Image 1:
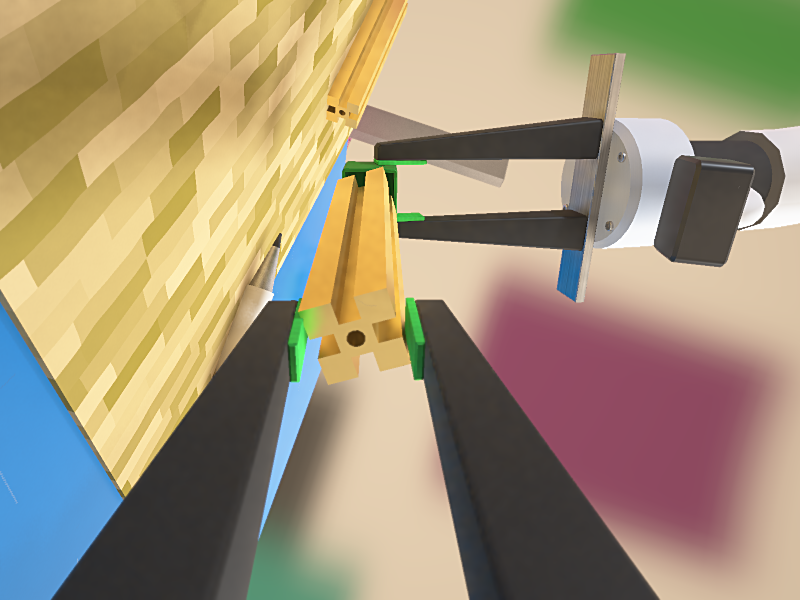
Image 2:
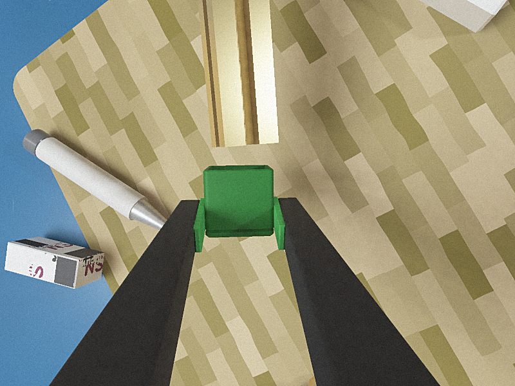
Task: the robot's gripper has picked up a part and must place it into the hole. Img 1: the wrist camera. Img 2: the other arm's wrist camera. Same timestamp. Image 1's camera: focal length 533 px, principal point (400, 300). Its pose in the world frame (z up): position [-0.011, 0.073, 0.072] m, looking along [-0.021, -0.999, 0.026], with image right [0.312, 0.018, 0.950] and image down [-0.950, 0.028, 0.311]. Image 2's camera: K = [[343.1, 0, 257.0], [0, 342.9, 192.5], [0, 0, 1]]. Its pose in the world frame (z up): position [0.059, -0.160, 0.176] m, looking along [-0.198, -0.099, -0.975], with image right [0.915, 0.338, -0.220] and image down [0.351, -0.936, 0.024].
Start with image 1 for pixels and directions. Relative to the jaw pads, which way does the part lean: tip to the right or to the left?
Right

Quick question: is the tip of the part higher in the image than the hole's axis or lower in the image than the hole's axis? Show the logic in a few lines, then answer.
Tip at (367, 195), hole at (369, 196)
Gap along the axis ≈ 8.3 mm
Pushed straight in, it lands at (367, 191)
Its miss has a component of 4.9 px toward the top of the picture
Scale that way ≈ 2.25 px/mm
Offset = 4.9 / 2.25 = 2.2 mm
=> Higher

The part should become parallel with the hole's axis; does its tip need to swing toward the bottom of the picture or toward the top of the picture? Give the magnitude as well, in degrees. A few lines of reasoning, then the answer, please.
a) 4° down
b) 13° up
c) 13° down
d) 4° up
Tip at (367, 195)
50 mm back along its center line: (364, 233)
If it were straight, that would be at (363, 224)
The difference has a component of 9.1 px toward the bottom of the picture
At about 2.84 px/mm, that's 9.1 / 2.84 = 3.2 mm
Its rear end leans asin(3.2 / 50) = 4° that way, so its tip points toward the top of the picture
=> a

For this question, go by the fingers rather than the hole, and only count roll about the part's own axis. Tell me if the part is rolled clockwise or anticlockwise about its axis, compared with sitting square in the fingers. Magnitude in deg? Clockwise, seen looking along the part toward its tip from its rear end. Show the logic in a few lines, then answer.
Across its tip, its midline runs from (345, 201) to (389, 189)
Square in the fingers, that would run from (344, 195) to (390, 196)
So it's rolled about 17° anticlockwise
=> 17° anticlockwise

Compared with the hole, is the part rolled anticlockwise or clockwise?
Anticlockwise

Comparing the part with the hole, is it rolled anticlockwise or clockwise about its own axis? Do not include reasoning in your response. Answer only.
Anticlockwise

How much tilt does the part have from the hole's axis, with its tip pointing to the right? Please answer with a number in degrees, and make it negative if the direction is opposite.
0
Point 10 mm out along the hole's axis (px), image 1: (369, 201)
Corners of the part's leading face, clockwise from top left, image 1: (337, 179), (383, 166), (396, 211), (352, 223)
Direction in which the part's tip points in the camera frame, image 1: [-0.03, -0.44, 0.90]
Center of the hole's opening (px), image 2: (238, 167)
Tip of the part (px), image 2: (243, 145)
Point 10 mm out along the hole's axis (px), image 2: (237, 140)
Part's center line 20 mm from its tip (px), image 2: (239, 90)
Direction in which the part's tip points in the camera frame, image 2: [0.08, 0.98, 0.16]
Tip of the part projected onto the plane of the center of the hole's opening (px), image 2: (244, 167)

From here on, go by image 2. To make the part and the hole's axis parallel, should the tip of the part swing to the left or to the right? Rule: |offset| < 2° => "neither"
Left

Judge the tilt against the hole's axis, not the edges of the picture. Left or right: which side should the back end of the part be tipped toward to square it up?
Right
